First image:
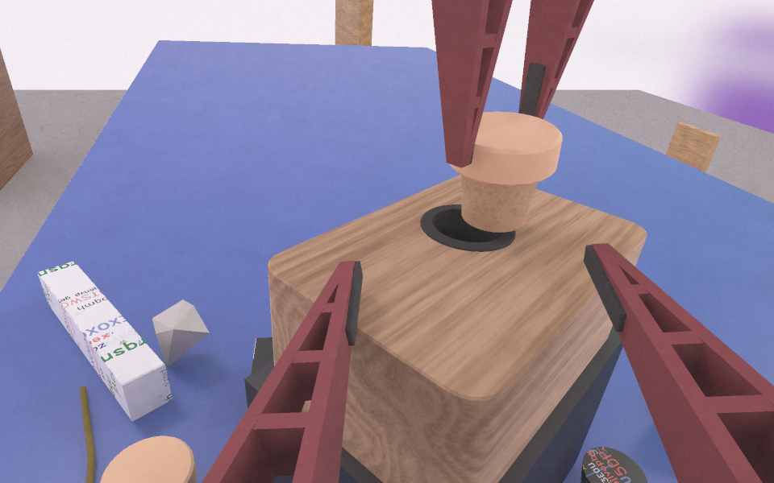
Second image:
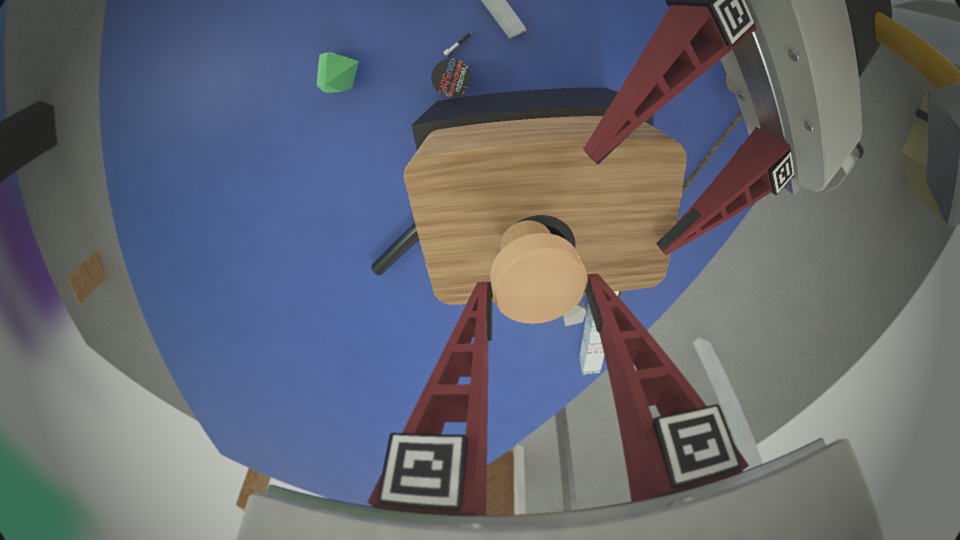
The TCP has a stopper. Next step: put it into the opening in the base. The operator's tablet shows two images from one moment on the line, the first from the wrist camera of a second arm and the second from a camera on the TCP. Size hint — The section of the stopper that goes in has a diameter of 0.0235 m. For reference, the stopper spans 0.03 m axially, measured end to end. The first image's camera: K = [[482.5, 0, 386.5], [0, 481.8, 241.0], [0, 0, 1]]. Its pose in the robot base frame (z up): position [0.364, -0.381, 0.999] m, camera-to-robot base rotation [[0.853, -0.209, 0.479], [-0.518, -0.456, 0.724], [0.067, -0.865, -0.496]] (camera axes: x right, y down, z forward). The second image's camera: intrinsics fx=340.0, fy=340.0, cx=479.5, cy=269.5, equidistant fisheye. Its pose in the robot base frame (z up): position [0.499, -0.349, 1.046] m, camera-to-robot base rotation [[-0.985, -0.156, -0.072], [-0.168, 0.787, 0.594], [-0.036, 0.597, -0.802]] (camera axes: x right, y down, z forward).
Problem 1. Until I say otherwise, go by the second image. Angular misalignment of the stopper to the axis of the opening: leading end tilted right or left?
Left

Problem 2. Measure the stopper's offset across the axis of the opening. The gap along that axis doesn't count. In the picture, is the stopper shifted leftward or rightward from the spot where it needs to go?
It's shifted leftward.

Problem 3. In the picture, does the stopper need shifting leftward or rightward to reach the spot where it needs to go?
It needs shifting rightward.

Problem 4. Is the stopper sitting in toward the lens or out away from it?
in

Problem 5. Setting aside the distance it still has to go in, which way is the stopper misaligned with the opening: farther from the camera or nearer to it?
Nearer

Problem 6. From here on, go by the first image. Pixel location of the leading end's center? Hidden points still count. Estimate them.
[493, 215]

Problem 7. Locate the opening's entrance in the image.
[467, 224]

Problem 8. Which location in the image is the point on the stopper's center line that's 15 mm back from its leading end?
[499, 173]

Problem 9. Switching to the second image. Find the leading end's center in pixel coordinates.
[526, 243]

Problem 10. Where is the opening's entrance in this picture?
[539, 249]

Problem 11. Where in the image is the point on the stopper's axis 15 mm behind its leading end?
[533, 265]

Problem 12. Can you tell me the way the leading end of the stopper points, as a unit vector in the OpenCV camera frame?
[-0.07, -0.59, 0.80]

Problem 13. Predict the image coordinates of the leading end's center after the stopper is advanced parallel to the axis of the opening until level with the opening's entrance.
[525, 238]

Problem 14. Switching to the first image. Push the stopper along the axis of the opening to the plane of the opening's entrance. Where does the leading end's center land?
[491, 225]

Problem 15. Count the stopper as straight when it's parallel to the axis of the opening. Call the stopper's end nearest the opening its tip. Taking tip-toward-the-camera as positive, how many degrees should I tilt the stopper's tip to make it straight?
5 degrees

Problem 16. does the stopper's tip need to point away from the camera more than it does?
no

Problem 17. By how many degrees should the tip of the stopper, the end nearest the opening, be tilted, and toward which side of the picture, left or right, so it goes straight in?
3° to the left

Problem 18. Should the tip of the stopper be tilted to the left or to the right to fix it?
The tip should be tilted to the left.

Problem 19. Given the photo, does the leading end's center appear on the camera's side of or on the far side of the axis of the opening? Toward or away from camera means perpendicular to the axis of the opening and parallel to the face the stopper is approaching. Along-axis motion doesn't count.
Far side
